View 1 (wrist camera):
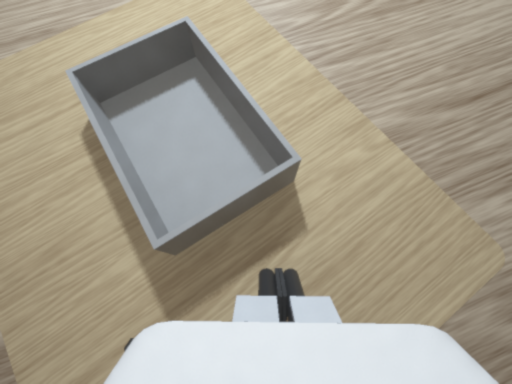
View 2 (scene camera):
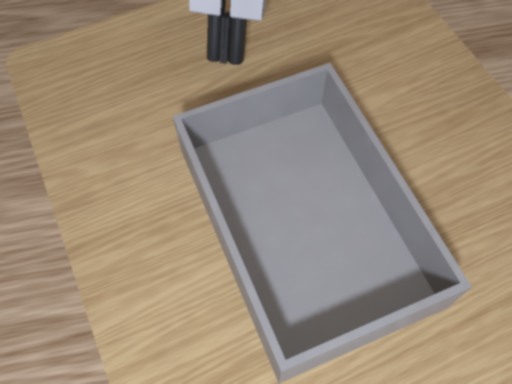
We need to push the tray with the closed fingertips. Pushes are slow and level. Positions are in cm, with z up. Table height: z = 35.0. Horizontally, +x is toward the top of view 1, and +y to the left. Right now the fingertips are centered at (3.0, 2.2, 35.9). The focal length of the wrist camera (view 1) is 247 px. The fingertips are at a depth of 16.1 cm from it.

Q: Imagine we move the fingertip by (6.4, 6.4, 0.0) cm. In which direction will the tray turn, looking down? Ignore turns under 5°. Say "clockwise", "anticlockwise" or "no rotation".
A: clockwise
